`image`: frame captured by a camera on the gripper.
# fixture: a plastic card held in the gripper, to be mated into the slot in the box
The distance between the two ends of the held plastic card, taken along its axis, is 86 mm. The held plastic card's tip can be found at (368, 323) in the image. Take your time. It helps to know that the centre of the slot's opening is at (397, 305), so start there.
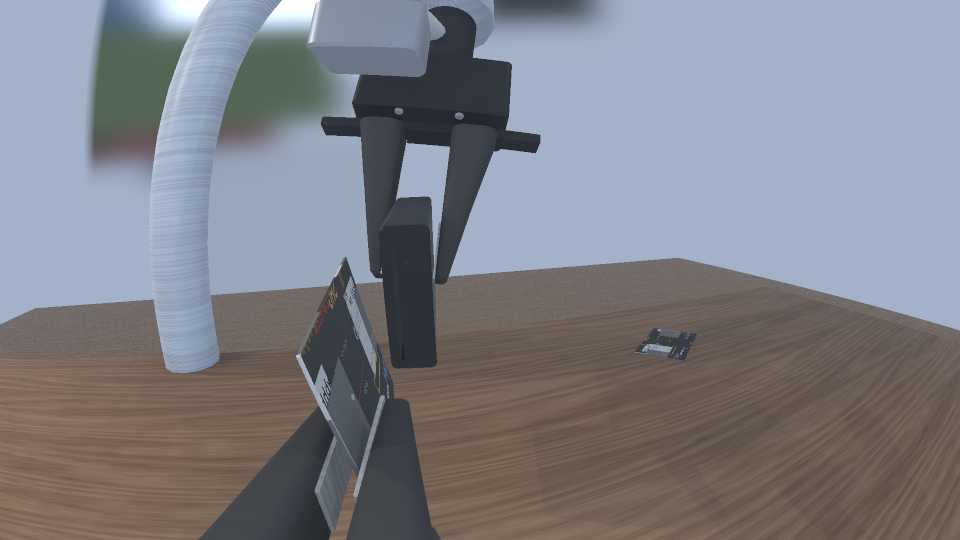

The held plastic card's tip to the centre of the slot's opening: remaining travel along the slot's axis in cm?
2.72 cm
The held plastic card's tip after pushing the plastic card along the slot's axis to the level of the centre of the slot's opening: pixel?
(377, 297)
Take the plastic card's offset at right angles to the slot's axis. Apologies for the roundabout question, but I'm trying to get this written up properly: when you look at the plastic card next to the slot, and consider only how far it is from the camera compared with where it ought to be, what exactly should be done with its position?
Move it farther from the camera
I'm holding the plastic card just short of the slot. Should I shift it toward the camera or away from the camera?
I should shift it away from the camera.
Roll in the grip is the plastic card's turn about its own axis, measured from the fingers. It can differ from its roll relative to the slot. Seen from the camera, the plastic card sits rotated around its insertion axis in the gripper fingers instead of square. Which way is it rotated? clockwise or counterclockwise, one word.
counterclockwise
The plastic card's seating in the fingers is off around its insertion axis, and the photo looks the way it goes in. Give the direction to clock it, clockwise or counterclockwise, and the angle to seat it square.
clockwise, 15.7°
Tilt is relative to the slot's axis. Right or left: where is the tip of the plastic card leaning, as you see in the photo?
left
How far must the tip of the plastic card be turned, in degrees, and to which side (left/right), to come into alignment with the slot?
4.3 degrees, right
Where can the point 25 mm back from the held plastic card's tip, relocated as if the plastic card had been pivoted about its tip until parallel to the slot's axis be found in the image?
(358, 355)
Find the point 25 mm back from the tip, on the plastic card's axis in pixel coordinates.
(366, 350)
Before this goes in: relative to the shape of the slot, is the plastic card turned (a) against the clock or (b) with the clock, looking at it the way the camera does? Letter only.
a
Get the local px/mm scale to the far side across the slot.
2.1
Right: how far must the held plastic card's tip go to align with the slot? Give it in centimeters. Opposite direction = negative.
0.96
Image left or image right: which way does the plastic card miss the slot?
Image left
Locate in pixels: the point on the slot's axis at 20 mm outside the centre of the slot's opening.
(393, 325)
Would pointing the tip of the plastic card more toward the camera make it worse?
No
